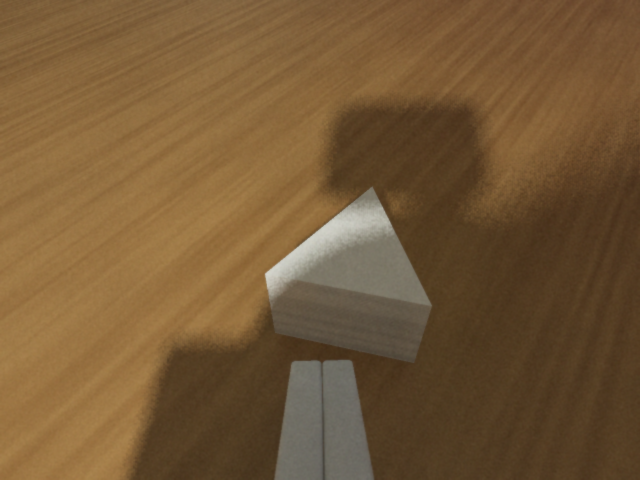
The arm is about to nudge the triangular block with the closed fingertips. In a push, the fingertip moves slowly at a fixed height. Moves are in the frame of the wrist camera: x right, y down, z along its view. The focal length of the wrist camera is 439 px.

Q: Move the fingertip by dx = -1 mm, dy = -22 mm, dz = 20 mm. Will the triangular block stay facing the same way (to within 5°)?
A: No.

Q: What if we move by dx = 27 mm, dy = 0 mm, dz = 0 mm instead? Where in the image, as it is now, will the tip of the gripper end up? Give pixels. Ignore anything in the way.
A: (438, 408)

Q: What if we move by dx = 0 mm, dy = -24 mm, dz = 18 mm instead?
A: (322, 294)
